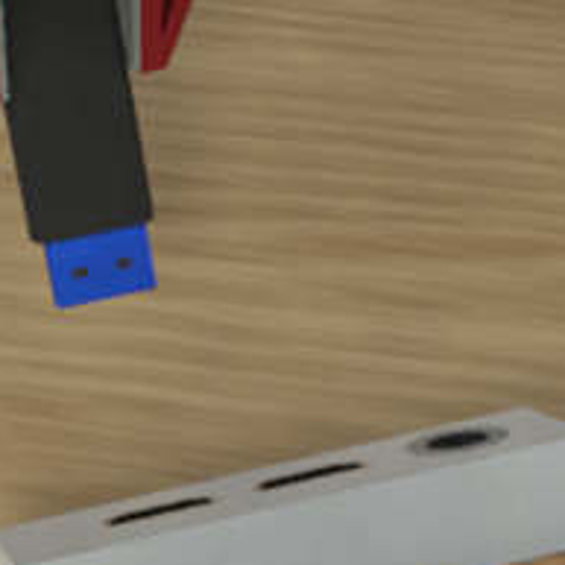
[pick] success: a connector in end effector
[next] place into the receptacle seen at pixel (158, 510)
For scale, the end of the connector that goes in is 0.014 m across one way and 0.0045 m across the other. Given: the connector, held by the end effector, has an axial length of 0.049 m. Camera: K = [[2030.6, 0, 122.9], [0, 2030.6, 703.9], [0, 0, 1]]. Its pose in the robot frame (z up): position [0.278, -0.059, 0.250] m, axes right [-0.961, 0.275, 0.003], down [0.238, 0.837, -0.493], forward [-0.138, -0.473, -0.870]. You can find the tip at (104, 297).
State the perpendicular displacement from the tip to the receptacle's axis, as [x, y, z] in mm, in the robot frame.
[0.0, 7.7, 7.0]
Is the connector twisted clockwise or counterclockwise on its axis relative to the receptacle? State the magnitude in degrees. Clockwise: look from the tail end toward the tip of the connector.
0 degrees
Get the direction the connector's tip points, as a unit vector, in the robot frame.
[0.00, 0.68, -0.74]
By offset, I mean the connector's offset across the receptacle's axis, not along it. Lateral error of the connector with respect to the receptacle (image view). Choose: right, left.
Left
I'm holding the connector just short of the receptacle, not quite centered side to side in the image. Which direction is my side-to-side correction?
Rightward.
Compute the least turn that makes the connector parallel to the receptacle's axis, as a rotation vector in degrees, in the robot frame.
[0, 0, 0]
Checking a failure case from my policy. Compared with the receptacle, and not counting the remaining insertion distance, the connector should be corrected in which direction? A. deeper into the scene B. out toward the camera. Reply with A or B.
B
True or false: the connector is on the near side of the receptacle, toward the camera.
False
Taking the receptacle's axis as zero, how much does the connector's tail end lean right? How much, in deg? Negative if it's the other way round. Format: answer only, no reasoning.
0
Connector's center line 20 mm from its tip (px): (77, 149)
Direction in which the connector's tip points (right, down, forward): [0.18, 0.93, 0.32]
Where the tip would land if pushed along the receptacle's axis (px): (142, 496)
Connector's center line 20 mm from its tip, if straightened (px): (77, 149)
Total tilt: 0 degrees
